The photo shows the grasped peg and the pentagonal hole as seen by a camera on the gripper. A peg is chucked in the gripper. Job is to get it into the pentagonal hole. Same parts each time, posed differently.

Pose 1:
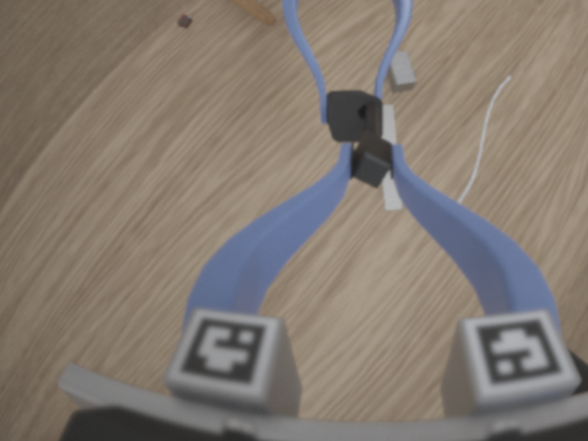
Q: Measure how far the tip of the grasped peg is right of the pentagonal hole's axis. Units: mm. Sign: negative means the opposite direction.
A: 4
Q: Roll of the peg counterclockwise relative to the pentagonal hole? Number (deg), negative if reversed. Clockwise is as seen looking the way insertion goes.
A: -28.0
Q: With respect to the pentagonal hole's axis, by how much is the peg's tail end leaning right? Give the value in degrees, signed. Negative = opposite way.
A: -9.3
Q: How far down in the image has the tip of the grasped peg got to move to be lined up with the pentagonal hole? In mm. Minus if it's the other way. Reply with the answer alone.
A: 3
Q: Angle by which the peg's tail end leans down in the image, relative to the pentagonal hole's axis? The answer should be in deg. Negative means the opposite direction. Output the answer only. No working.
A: 11.0
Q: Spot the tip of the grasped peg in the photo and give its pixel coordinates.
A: (371, 107)

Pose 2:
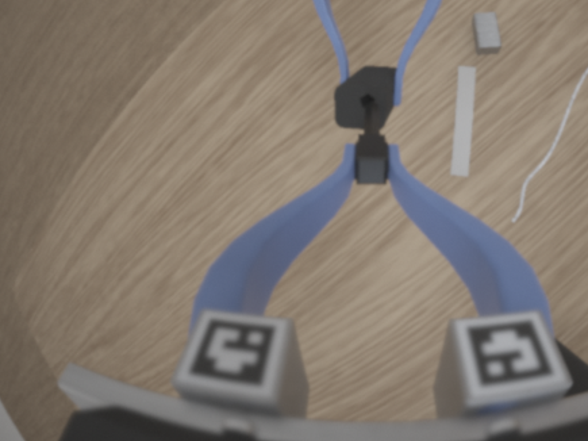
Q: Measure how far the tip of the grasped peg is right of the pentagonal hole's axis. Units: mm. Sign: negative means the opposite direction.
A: 3
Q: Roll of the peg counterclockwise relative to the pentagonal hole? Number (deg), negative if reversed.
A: 0.0
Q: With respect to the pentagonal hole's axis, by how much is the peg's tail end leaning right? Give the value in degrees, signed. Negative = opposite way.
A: 10.8
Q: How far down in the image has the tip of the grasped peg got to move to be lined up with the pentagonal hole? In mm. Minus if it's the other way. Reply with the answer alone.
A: -3
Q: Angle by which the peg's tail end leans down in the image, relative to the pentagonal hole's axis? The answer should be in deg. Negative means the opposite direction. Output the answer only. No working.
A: 1.1
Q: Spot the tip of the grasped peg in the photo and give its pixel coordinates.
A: (372, 107)

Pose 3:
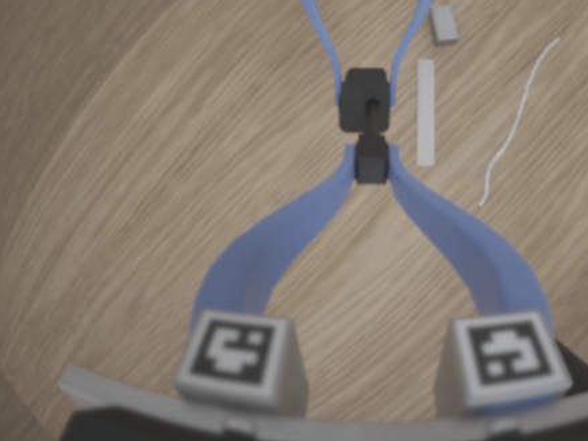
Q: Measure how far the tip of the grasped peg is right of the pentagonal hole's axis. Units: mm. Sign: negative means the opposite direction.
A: 0
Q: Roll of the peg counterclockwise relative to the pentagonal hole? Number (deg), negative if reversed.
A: 0.0
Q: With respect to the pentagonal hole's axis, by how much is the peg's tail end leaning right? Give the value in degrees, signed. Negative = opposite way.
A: 0.1
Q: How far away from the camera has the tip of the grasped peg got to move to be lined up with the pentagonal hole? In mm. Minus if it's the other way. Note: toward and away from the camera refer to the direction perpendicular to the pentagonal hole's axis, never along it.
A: 0
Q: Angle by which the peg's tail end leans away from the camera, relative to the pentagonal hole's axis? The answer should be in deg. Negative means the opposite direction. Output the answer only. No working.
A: -0.5
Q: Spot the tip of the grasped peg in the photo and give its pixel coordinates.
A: (372, 107)
